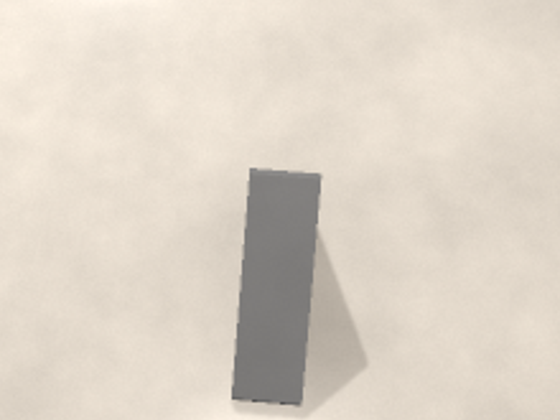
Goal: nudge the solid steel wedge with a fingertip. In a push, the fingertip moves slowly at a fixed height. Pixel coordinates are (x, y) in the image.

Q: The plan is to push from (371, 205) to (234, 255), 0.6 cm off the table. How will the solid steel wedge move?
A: It slides, and turns counterclockwise by about 70° (seen from above).
